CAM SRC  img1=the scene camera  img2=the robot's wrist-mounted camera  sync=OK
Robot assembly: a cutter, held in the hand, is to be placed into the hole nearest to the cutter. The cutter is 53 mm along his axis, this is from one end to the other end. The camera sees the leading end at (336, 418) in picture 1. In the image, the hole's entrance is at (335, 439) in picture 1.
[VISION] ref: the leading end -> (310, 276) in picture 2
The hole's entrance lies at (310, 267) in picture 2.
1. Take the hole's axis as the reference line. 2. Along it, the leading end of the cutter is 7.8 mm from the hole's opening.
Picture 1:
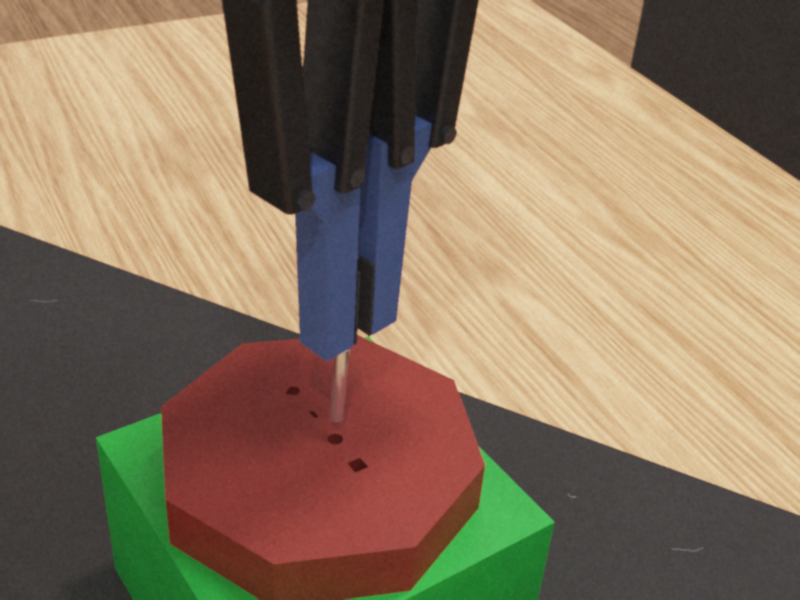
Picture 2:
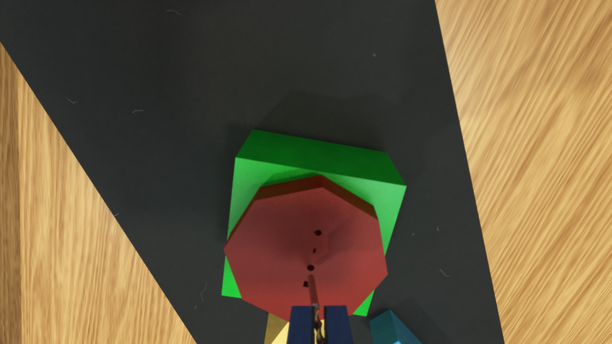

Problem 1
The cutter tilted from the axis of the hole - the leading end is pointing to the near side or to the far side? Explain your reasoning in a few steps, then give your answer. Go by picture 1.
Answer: If it were straight, the cutter would be seen about 47° from end-on
It's seen about 53° from end-on
Its rear end leans 53 - 47 = 6° to the far side, so its leading end points to the near side
So: near side
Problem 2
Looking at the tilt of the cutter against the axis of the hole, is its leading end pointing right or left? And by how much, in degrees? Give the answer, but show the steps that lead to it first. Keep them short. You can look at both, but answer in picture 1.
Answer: Leading end at (336, 418)
10 mm back along its center line: (338, 389)
If it were straight, that would be at (337, 391)
The difference has a component of 1.7 px right
At about 3.69 px/mm, that's 1.7 / 3.69 = 0.5 mm
Its rear end leans asin(0.5 / 10) = 3° that way, so its leading end points left
So: left, 3°
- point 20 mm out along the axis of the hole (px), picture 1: (337, 385)
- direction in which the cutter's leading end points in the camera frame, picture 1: [-0.10, 0.86, 0.51]
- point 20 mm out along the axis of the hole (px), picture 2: (310, 292)
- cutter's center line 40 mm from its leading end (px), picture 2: (319, 332)
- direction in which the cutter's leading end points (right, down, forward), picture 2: [-0.09, -0.34, 0.94]
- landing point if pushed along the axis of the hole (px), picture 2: (310, 267)
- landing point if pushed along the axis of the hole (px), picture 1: (335, 439)
